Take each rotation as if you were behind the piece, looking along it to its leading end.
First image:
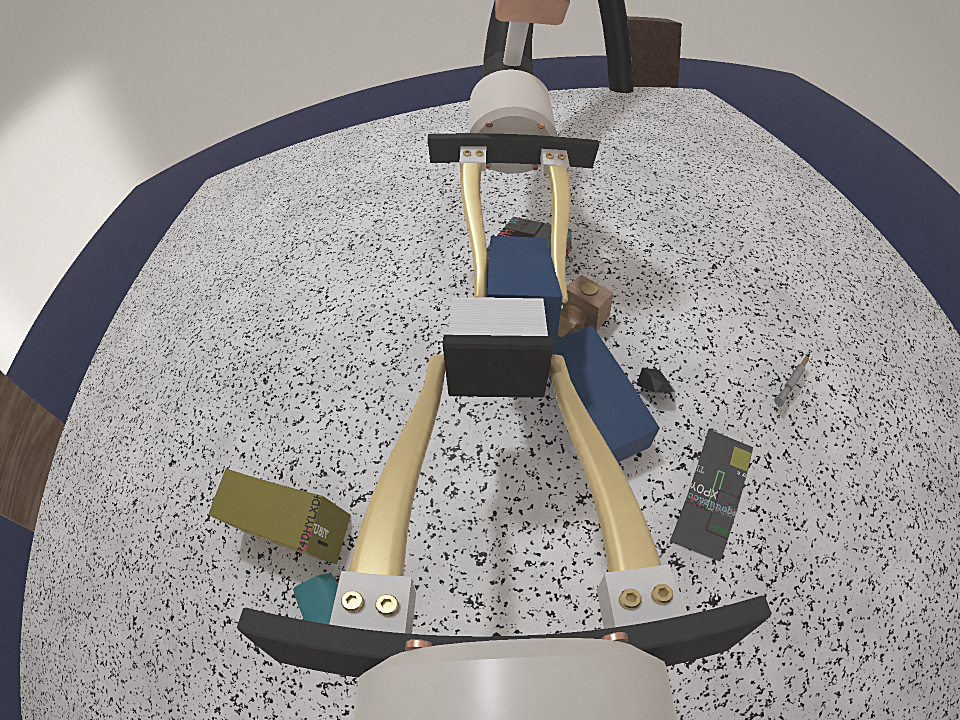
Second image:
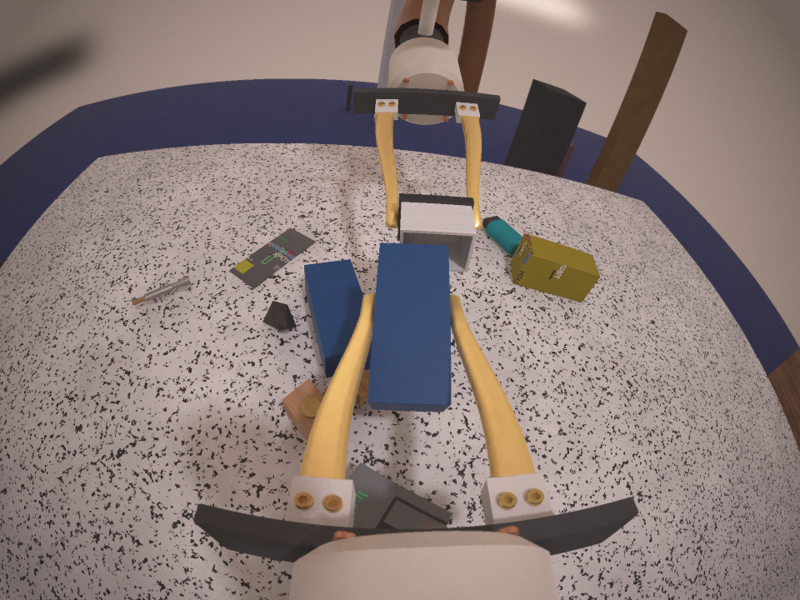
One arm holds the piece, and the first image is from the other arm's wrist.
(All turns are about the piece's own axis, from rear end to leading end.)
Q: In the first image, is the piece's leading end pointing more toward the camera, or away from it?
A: toward
